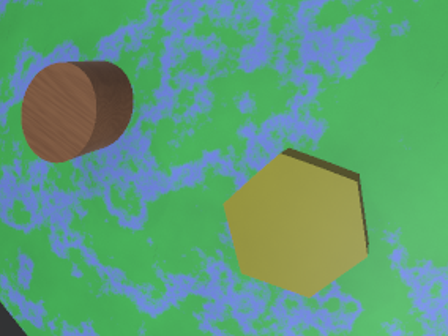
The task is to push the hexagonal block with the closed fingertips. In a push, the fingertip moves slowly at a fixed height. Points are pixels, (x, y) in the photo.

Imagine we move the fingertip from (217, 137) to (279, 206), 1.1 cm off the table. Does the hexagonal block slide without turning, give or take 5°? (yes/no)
yes
